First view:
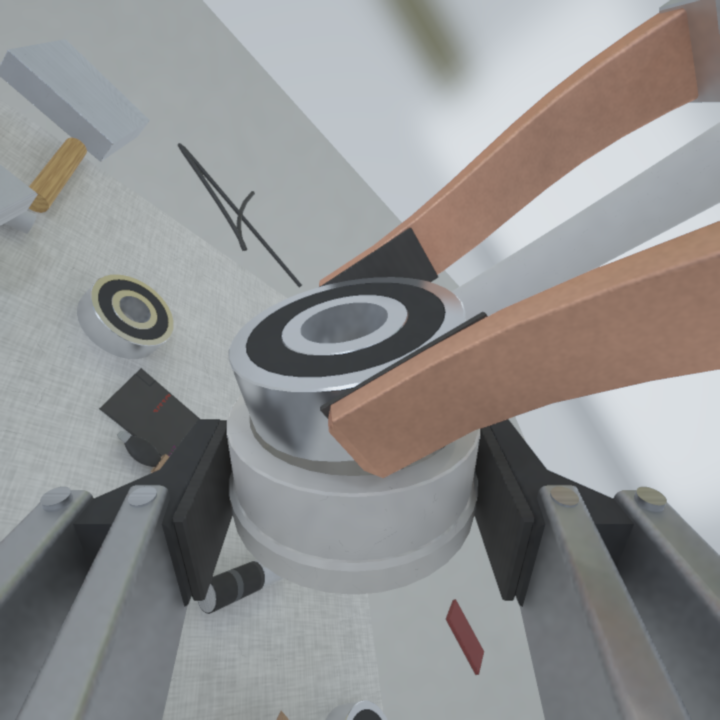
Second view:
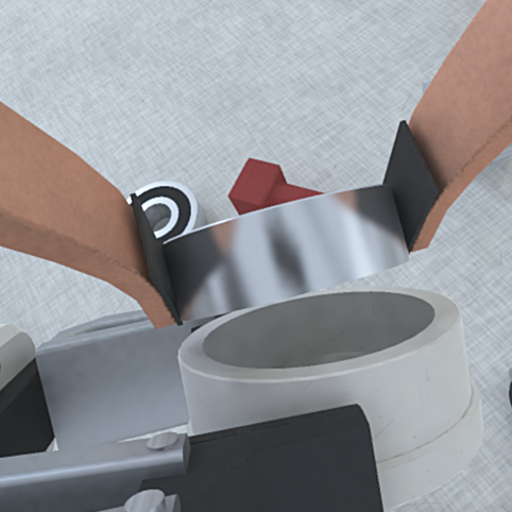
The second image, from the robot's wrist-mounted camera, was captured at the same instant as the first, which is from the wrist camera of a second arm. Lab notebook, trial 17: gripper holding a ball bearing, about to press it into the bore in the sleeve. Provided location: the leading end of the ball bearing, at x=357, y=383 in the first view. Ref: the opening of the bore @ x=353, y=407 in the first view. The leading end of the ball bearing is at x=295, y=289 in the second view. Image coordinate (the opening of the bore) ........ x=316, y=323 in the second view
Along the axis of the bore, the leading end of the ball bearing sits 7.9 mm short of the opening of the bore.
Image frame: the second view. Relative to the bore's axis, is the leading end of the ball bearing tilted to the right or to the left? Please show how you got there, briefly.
Leading end at x=295, y=289
10 mm back along its center line: x=282, y=239
If it were straight, that would be at x=287, y=239
The difference has a component of 5.0 px to the left
At about 5.11 px/mm, that's 5.0 / 5.11 = 1.0 mm
Its rear end leans asin(1.0 / 10) = 6° that way, so its leading end points to the right
Answer: right
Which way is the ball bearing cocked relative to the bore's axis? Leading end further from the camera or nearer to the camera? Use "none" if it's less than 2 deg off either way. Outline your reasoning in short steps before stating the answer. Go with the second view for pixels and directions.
Leading end at x=295, y=289
10 mm back along its center line: x=282, y=239
If it were straight, that would be at x=287, y=239
The difference has a component of 1.3 px further from the camera
At about 0.74 px/mm, that's 1.3 / 0.74 = 1.8 mm
Its rear end leans asin(1.8 / 10) = 10° that way, so its leading end points nearer to the camera
Answer: nearer
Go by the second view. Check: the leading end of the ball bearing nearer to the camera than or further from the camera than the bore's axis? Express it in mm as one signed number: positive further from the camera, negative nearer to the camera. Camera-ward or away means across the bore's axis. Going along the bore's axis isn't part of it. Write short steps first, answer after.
The second view: leading end at x=295, y=289, bore at x=316, y=323
The first view: leading end at x=357, y=383, bore at x=353, y=407
Let g be the gap along the axis, d the offset away from the second view's camera, and s the offset to the right in the second view
s ≈ -3.1 mm
In the second view it looks 7.3 mm out along the axis: 0.96 g + 0.29 d = 7.3
In the first view it looks 0.8 mm across the axis (right is positive): -1.0 d + 0.06 s = 0.8
Solving: g = 7.9 mm, d = -1.0 mm
Answer: -1.0
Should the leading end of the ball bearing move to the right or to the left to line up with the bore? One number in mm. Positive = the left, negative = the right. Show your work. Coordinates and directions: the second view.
Leading end at x=295, y=289, bore at x=316, y=323
Gap along the axis ≈ 7.9 mm
Pushed straight in, it lands at x=301, y=327
Its miss has a component of 15.8 px to the left
Scale that way ≈ 5.02 px/mm
Offset = 15.8 / 5.02 = 3.1 mm
Answer: -3.1
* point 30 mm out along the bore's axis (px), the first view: x=353, y=276
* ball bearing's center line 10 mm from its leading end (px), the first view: x=348, y=342
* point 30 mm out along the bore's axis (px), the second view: x=293, y=174
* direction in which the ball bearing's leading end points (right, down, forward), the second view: [0.25, 0.97, -0.04]
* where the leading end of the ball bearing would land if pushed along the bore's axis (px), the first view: x=357, y=414
